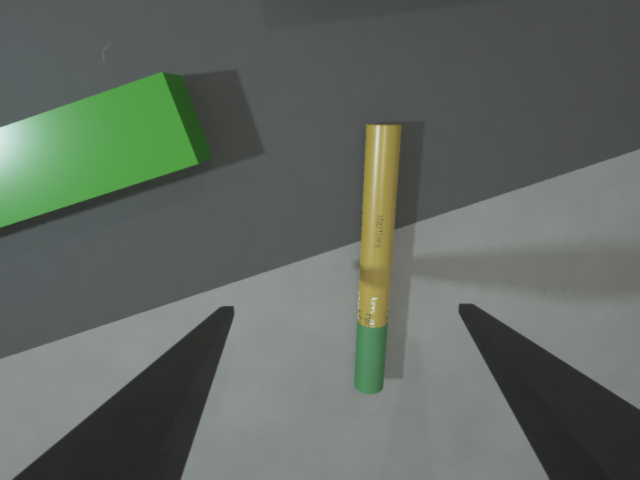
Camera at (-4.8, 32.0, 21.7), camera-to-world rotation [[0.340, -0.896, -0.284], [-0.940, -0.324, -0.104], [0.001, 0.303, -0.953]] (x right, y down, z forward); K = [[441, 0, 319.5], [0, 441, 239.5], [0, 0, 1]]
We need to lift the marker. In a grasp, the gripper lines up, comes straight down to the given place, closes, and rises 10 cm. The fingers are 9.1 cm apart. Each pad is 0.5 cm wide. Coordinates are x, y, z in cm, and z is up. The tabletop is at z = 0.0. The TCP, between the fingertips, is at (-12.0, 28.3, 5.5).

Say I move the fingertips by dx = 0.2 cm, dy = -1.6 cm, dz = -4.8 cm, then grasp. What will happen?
It's held firmly, and lifts cleanly.
